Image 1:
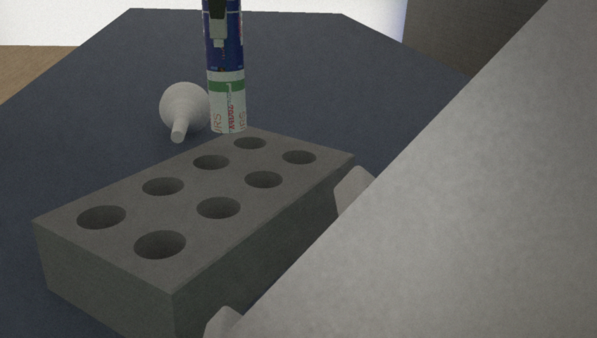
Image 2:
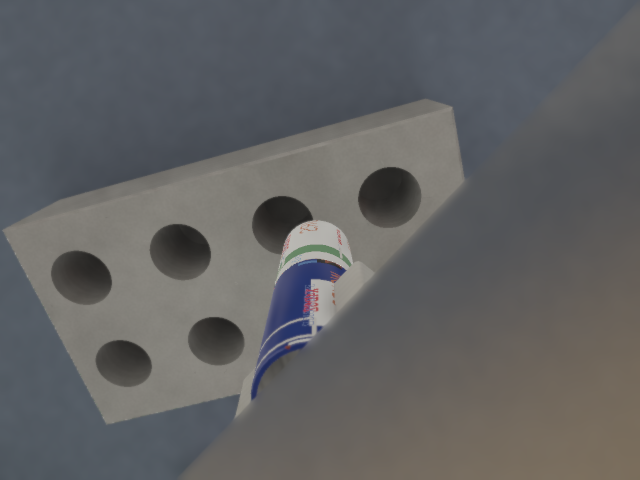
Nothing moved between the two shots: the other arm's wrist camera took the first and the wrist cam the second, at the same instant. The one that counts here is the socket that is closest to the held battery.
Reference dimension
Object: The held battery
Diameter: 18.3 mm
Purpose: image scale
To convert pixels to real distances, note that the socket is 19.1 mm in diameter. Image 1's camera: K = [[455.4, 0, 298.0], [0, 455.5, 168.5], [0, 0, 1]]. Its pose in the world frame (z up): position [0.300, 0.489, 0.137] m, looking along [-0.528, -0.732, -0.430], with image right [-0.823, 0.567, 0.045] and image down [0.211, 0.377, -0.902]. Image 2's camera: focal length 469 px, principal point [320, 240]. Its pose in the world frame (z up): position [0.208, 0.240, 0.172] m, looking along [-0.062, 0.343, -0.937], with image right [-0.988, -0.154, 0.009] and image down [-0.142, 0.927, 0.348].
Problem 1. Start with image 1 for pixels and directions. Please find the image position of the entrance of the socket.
[211, 162]

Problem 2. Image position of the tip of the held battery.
[229, 128]

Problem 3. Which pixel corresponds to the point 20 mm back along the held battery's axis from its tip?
[226, 90]

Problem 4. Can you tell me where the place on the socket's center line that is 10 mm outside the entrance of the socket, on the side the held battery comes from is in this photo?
[210, 144]

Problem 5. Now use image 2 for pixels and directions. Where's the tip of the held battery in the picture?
[316, 252]

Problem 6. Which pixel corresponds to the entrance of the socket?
[283, 226]

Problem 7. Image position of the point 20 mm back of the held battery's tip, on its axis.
[316, 279]

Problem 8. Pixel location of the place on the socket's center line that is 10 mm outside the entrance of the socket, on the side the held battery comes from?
[280, 237]

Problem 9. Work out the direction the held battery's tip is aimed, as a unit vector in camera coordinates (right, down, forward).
[0.00, -0.30, 0.96]

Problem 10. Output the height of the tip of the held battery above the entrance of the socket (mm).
17.0

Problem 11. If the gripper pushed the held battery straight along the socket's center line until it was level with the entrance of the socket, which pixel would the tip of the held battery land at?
[316, 231]

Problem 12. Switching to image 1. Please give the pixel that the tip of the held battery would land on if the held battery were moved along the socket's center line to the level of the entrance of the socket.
[229, 158]

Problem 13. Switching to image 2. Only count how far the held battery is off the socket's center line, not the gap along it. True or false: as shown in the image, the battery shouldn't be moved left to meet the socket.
False

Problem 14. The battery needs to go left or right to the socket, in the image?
Left

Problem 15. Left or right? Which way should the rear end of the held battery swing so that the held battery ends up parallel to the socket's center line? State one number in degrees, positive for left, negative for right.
-1

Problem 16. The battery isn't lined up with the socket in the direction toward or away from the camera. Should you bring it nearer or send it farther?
Nearer

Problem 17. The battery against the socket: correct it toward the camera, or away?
toward the camera

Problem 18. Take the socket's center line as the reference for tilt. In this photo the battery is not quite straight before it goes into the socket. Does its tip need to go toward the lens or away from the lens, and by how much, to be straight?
Toward the lens, 3°

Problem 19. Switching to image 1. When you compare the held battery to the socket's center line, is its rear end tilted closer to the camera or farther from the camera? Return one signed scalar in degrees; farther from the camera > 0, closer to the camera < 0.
2
